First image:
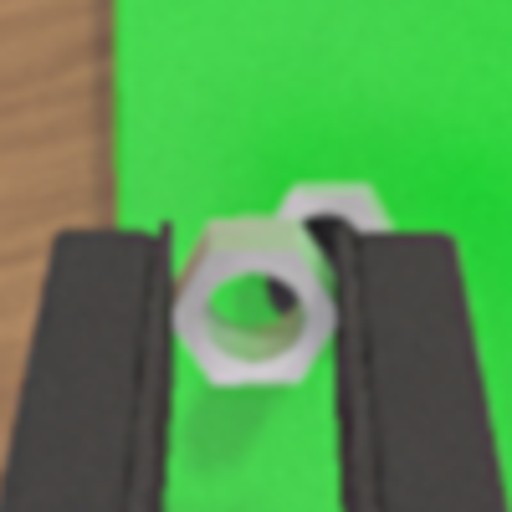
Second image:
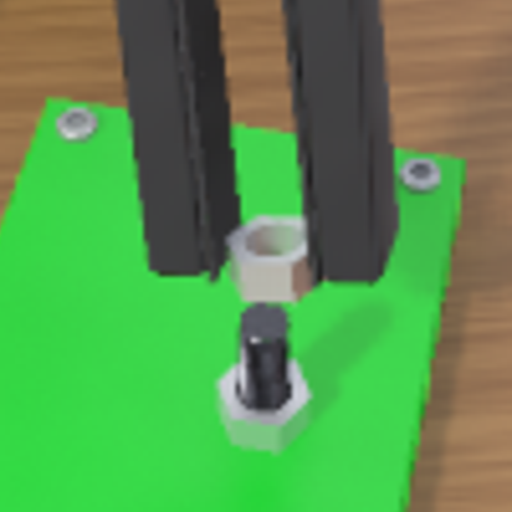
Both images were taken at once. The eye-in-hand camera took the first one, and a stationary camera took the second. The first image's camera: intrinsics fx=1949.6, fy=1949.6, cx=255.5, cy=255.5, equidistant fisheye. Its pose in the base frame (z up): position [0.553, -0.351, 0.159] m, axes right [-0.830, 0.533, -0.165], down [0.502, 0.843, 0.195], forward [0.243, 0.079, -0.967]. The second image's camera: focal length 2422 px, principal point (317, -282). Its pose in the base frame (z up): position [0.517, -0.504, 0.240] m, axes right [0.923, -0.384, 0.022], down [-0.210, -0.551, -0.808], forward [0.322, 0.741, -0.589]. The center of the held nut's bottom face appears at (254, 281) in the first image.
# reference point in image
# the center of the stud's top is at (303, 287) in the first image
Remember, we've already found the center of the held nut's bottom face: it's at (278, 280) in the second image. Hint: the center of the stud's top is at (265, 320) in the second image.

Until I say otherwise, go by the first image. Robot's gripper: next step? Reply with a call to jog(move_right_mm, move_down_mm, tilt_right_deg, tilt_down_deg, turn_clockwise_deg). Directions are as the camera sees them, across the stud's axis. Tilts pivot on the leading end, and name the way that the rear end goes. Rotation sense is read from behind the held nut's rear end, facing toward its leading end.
jog(1.9, 2.5, -9, -15, 0)
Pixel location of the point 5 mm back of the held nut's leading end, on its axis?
(254, 317)
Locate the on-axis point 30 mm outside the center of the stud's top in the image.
(229, 398)
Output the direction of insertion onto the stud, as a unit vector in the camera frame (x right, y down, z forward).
[0.17, -0.20, 0.97]
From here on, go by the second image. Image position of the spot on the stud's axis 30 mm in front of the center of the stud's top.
(267, 132)
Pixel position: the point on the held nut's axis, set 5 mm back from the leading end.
(274, 240)
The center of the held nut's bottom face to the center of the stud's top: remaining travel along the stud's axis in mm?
10 mm
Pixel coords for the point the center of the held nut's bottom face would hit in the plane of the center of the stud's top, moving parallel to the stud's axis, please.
(277, 340)
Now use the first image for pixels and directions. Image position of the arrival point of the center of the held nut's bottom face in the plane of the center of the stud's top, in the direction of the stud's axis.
(277, 252)
